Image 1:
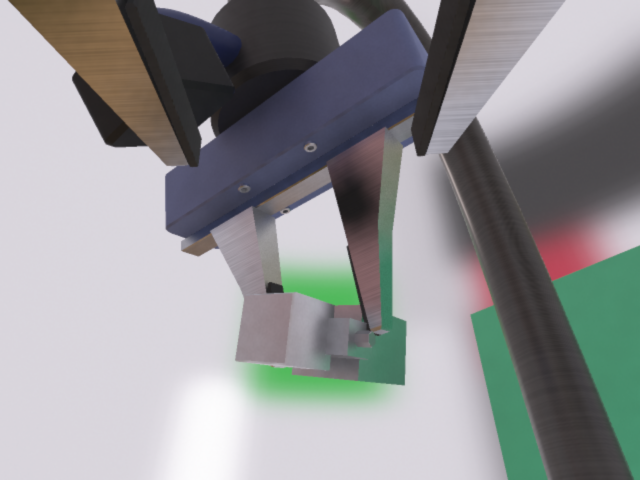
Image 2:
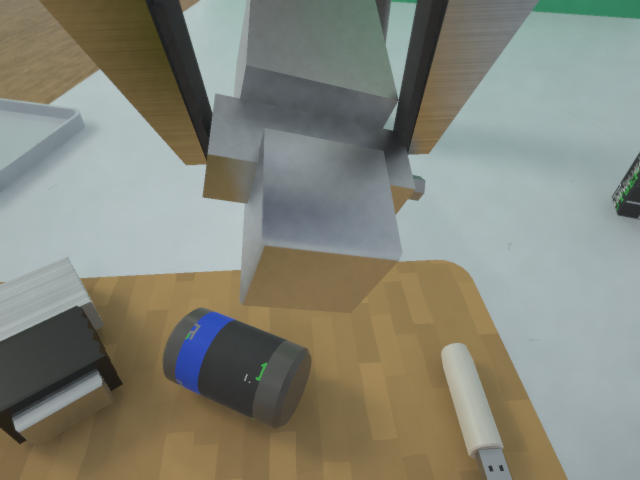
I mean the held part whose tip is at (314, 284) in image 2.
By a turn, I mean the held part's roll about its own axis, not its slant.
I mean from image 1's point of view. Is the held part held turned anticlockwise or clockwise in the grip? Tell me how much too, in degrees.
clockwise, 18 degrees
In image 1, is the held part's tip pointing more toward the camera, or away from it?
toward
